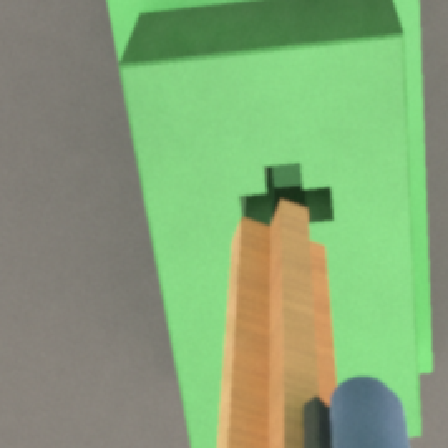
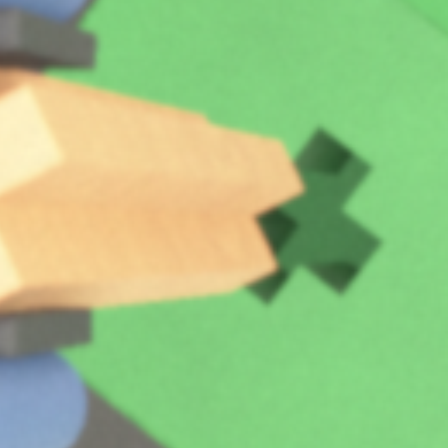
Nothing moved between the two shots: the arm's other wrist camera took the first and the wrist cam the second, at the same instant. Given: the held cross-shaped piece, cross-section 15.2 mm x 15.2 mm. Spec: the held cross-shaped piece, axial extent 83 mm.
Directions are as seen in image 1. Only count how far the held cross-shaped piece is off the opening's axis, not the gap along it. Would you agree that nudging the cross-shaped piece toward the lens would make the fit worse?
Yes
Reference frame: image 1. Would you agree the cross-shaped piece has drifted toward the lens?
Yes
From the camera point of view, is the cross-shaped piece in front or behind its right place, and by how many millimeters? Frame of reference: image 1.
In front, 3.0 mm
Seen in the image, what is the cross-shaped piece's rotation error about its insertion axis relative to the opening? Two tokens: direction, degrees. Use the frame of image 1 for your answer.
clockwise 27
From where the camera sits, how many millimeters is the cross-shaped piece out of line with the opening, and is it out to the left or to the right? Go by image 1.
1.5 mm, to the left
